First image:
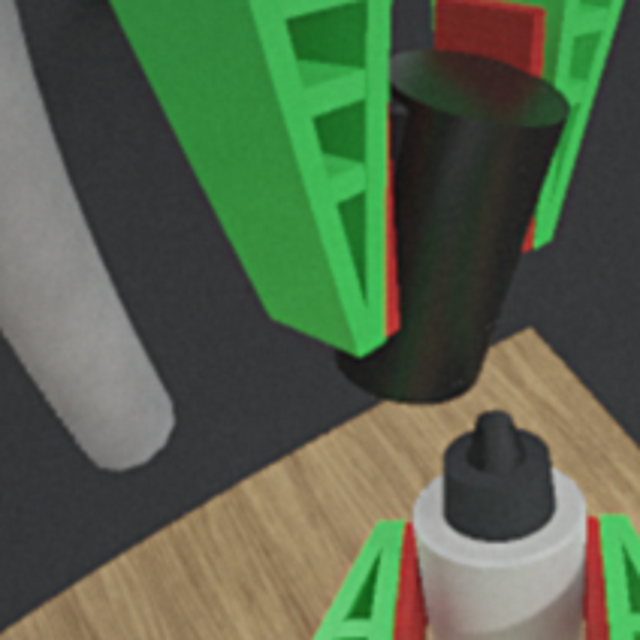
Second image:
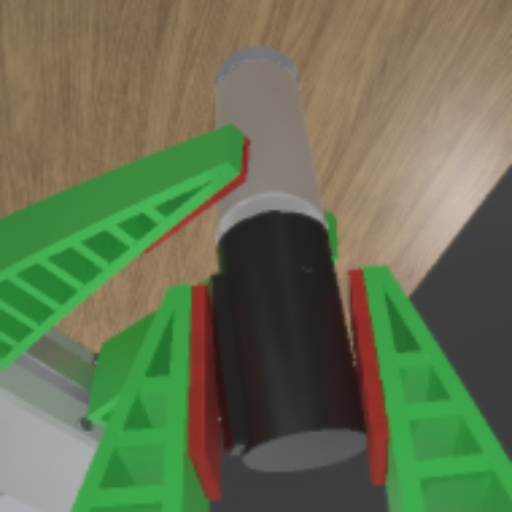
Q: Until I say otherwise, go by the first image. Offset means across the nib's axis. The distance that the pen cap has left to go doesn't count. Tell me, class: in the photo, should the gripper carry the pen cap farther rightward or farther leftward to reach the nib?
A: It should carry it farther rightward.
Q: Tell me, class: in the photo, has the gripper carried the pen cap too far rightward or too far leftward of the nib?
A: It has carried it too far leftward.
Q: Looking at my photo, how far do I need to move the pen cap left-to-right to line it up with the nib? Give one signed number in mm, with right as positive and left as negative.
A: +10.1 mm
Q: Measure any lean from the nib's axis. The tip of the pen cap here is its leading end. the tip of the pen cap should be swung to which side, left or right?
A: right
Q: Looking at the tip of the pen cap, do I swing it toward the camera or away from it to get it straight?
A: Toward
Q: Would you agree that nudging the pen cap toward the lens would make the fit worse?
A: No
